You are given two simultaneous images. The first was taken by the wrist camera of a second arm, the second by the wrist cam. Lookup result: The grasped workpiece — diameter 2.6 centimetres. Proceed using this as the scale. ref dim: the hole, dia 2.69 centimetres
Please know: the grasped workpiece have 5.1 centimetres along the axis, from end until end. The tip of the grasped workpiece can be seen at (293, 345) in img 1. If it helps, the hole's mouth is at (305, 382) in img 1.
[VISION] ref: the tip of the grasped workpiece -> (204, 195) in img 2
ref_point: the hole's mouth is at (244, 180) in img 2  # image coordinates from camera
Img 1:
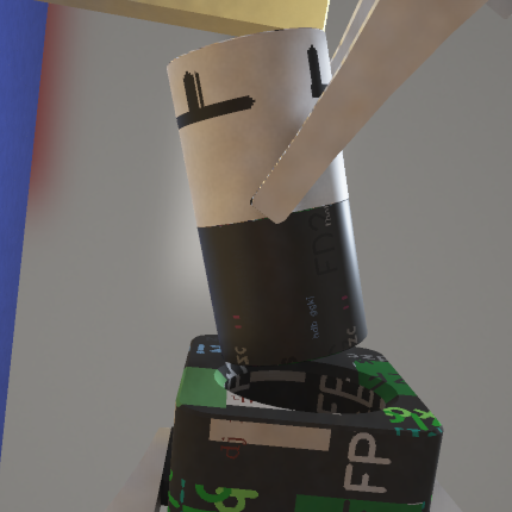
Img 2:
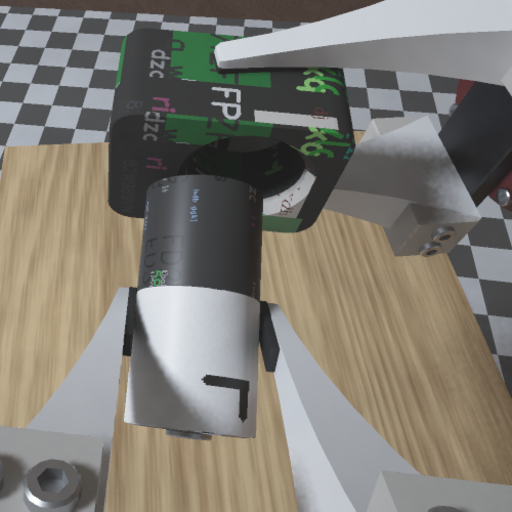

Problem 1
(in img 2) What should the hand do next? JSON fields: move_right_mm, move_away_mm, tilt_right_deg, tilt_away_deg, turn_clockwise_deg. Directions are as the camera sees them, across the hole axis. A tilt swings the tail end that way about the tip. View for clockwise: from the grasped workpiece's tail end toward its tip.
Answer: {"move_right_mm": 9.0, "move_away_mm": -0.1, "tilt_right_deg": 3, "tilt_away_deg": -15, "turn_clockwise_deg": 0}
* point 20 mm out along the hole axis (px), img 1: (319, 263)
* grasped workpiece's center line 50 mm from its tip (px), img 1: (244, 49)
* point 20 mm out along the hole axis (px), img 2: (246, 256)
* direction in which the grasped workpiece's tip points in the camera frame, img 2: [0.11, -0.94, 0.33]
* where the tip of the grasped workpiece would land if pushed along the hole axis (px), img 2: (204, 180)
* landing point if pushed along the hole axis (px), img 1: (291, 367)
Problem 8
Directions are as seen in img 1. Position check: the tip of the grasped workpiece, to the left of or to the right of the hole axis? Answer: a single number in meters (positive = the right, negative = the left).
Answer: -0.0027
